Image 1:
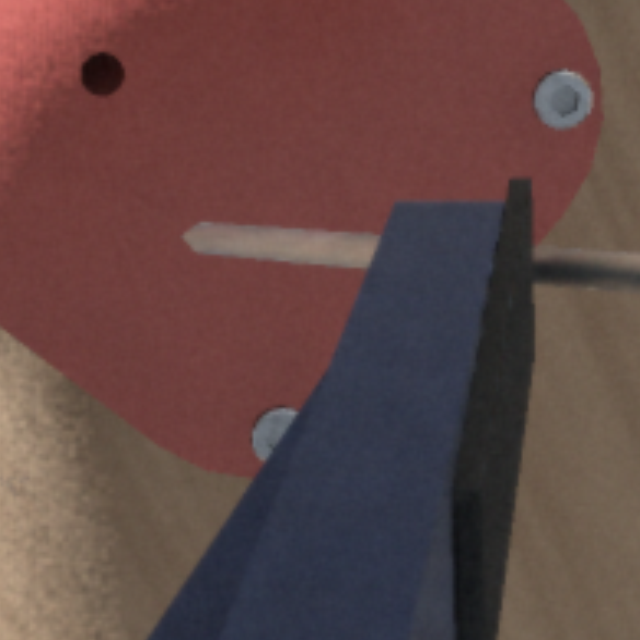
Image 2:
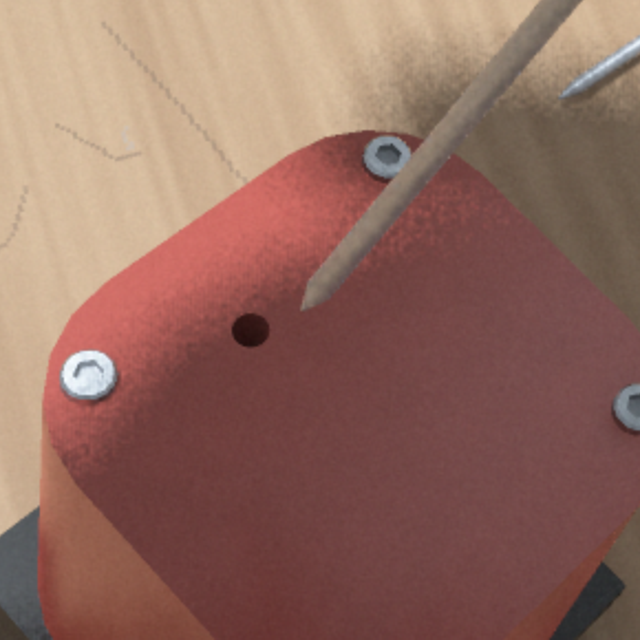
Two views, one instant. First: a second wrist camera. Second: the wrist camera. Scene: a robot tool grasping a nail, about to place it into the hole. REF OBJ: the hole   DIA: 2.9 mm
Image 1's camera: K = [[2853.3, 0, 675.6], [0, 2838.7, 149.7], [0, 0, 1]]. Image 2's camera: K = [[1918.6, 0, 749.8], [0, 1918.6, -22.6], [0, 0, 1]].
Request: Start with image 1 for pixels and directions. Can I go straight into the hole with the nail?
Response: No. Tilt the nail's rear end 16.9° left and 7.5° toward the bottom of the picture, pivoting on its tip. Shift the nail 2.7 mm left and 7.3 mm toward the top of the picture. Then guide it straight in.
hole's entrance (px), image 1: (102, 74)
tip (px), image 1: (184, 236)
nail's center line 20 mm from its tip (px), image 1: (337, 249)
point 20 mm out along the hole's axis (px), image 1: (136, 120)
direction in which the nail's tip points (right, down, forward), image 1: [-0.55, -0.01, 0.83]
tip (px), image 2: (302, 309)
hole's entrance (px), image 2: (250, 330)
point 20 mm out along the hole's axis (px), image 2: (278, 203)
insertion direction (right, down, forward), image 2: [-0.29, 0.58, 0.76]
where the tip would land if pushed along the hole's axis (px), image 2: (273, 423)
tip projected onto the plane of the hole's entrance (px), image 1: (147, 182)
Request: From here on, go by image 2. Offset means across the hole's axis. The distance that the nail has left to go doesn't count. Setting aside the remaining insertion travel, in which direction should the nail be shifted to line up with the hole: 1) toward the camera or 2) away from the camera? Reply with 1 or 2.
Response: 2
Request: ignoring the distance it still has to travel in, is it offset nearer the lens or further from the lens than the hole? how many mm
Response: nearer the lens, 7.1 mm
